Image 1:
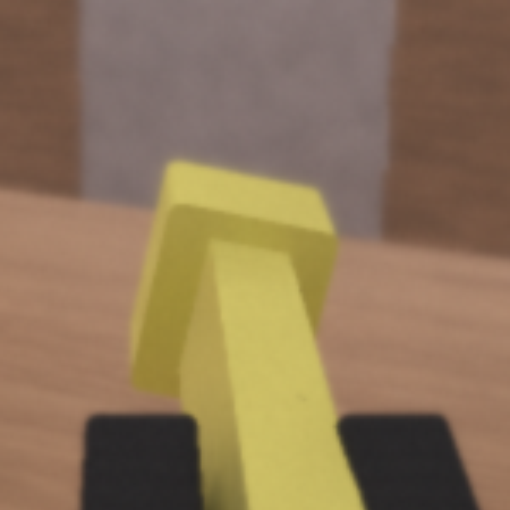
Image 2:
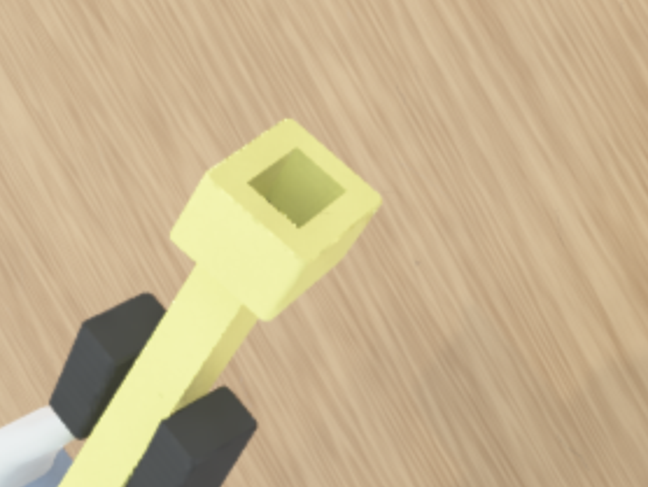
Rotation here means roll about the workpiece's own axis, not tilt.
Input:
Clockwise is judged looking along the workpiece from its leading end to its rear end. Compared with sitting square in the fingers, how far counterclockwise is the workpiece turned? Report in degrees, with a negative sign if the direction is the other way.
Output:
12
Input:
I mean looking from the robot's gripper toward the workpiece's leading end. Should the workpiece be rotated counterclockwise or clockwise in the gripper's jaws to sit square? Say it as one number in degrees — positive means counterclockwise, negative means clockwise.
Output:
12
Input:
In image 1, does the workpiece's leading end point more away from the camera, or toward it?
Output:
Away
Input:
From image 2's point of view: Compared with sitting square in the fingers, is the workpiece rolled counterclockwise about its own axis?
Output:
Yes
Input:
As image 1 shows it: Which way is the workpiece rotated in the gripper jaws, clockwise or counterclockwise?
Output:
Clockwise
